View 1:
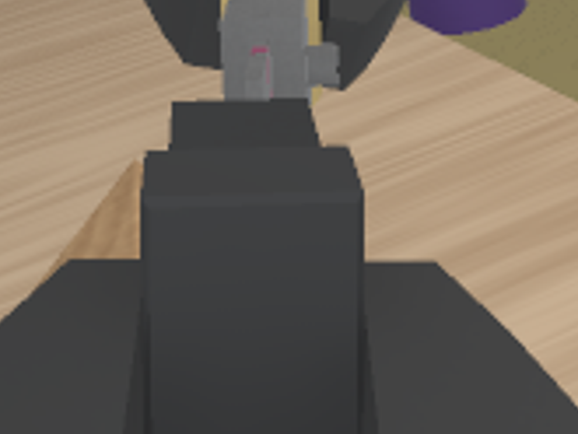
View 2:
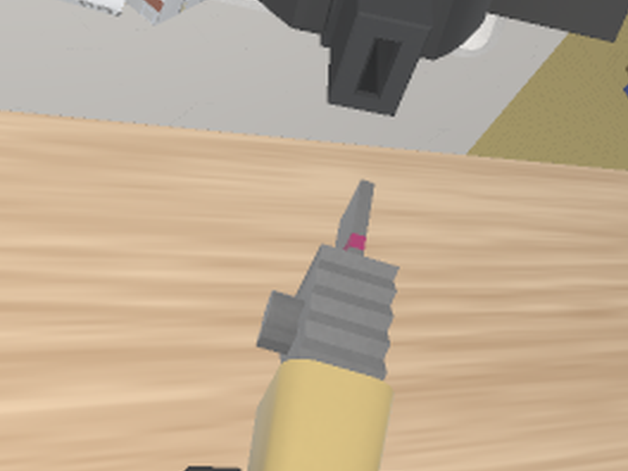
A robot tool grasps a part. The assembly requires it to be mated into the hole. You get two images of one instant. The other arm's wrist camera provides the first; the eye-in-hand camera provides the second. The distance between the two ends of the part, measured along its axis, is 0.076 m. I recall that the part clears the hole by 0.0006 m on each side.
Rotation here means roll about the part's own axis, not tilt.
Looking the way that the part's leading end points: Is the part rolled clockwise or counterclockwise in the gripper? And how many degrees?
Clockwise, 14 degrees

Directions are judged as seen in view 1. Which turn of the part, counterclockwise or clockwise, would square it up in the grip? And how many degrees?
Clockwise, 14 degrees

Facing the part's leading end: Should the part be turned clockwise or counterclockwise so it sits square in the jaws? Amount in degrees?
Clockwise, 14 degrees

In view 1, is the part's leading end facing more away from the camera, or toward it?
Toward
